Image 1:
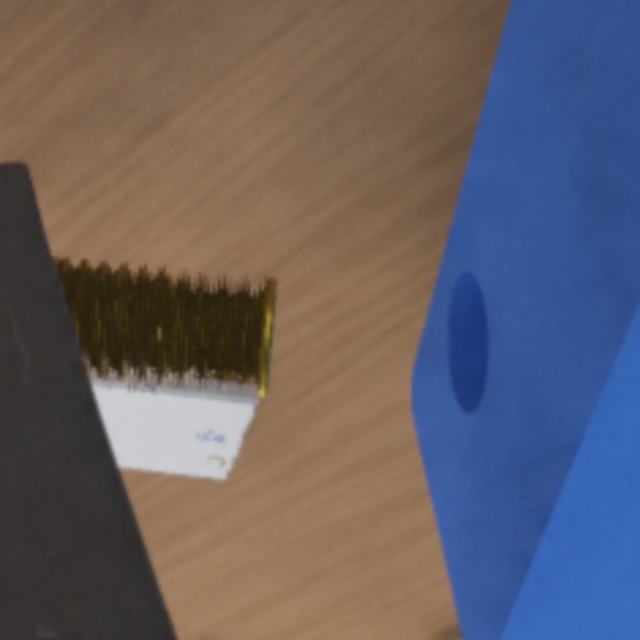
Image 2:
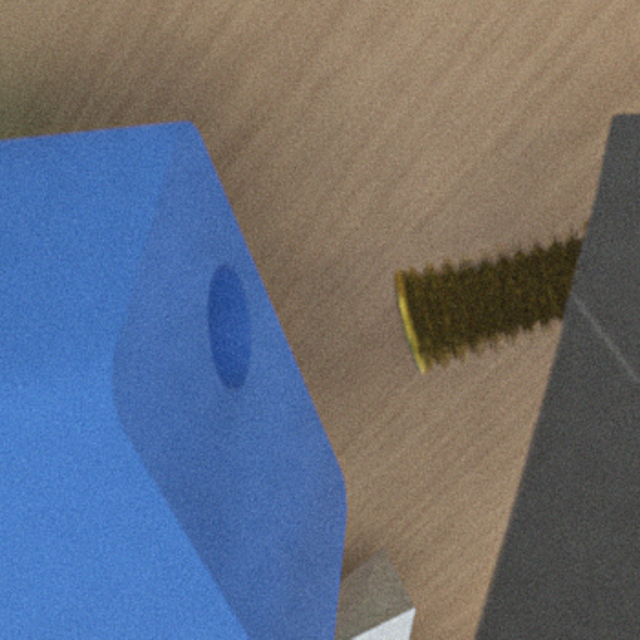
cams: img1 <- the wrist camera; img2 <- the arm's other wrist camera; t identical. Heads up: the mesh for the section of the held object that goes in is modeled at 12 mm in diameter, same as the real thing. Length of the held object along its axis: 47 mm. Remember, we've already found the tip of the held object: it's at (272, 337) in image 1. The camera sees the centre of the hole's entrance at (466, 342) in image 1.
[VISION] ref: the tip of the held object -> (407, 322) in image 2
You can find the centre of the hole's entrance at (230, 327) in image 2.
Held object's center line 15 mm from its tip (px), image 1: (115, 321)
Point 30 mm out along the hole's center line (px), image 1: (149, 338)
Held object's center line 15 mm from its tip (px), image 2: (545, 285)
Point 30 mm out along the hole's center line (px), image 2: (514, 295)
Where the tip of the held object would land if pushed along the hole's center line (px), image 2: (232, 342)
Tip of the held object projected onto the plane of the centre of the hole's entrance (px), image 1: (471, 339)

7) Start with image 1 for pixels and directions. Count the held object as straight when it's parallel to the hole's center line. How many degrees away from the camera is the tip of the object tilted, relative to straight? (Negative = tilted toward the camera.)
-8.4°

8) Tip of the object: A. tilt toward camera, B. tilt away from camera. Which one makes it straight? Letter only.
B

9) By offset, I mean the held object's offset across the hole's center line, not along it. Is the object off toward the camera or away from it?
toward
